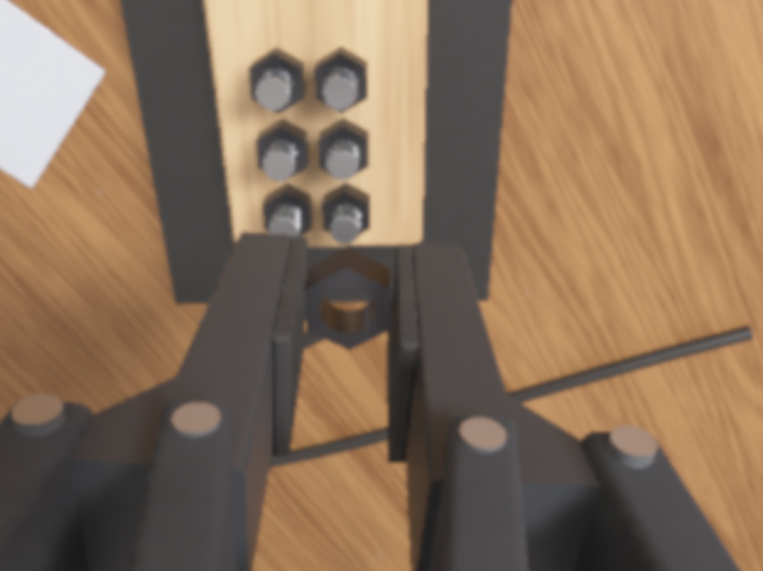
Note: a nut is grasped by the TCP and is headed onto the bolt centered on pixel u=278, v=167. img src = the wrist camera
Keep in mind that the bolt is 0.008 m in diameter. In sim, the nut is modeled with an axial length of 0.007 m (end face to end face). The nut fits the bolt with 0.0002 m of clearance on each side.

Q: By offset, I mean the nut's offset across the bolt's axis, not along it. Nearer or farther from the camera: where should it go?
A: farther

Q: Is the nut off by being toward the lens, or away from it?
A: Toward the lens, 14.1 mm.

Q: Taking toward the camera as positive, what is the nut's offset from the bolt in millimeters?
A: 14.1 mm

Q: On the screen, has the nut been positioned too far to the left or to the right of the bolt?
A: It has been positioned too far to the right.

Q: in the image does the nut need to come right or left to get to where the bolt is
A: left
